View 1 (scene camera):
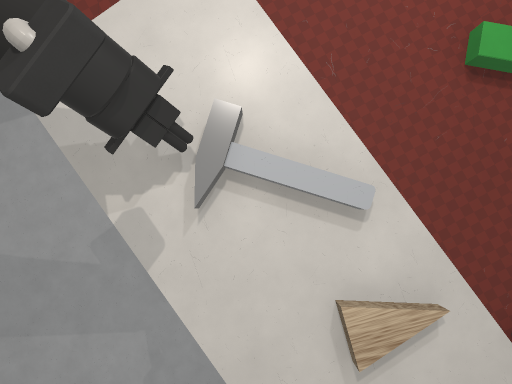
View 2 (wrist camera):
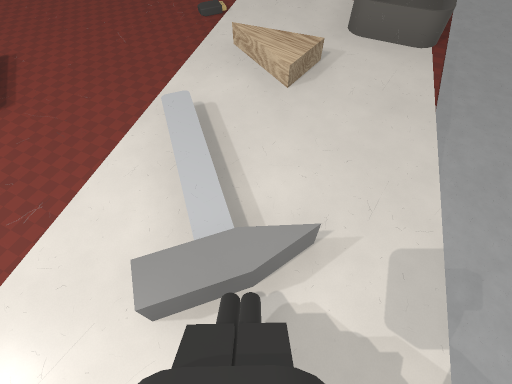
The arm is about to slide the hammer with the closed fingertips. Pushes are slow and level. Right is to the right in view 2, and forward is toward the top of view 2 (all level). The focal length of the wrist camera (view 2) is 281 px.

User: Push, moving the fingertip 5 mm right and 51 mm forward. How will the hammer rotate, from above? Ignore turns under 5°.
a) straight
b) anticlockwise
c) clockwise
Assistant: b

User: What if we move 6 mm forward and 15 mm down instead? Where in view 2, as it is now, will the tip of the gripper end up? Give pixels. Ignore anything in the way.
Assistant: (242, 303)

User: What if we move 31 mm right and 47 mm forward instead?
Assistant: (289, 232)

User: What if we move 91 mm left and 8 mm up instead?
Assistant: (74, 304)

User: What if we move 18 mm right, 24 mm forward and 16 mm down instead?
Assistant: (270, 275)

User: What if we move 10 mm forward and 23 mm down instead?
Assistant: (243, 299)
